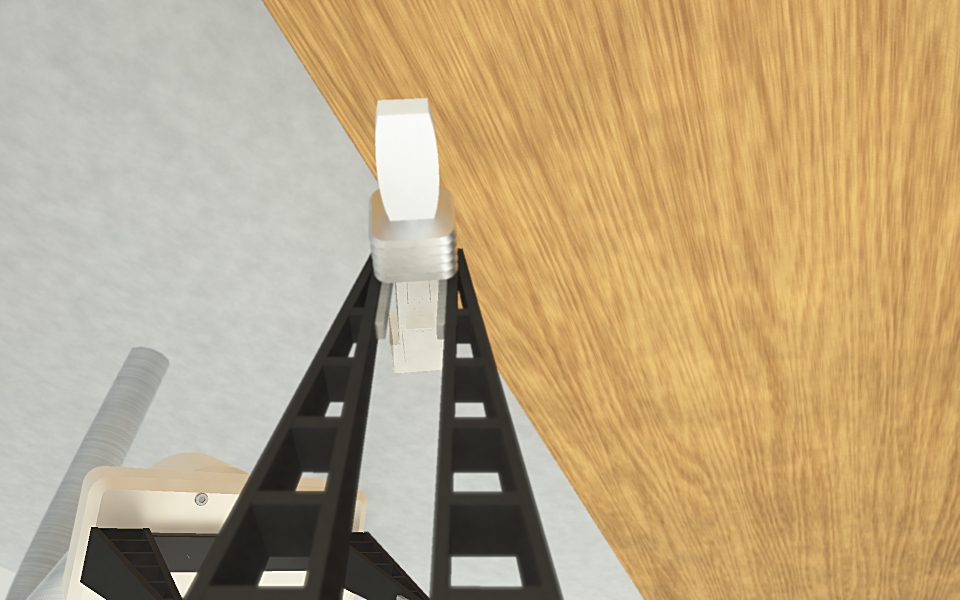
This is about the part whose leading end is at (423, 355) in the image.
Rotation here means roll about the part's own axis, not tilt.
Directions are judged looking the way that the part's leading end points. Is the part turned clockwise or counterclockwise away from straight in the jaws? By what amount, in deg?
counterclockwise, 6°
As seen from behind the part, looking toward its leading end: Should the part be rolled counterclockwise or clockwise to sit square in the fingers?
clockwise
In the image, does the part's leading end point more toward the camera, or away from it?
away
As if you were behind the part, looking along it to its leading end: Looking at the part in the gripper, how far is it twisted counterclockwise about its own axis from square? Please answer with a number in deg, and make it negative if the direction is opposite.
6
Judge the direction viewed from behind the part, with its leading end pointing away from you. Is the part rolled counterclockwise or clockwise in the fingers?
counterclockwise
